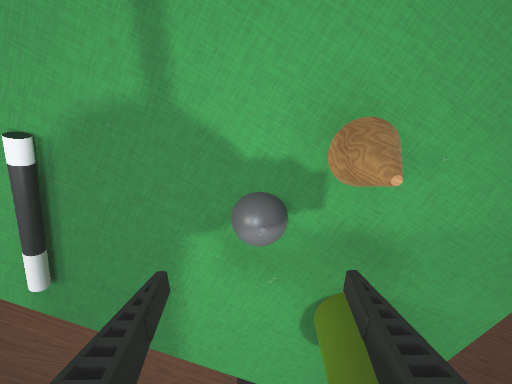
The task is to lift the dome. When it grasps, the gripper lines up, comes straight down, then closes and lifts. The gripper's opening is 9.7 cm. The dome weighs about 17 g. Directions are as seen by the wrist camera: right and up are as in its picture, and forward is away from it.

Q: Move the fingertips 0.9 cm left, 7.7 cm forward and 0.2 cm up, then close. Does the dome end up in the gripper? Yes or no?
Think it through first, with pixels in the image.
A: Open fingertips: (188, 248) and (304, 248)
Their height above the table: 1.0 cm
Way in: clear.
The fingers overlap it by 0.7 cm from their tips.
They only catch its edge, so the first finger pushes it aside.
Answer: No
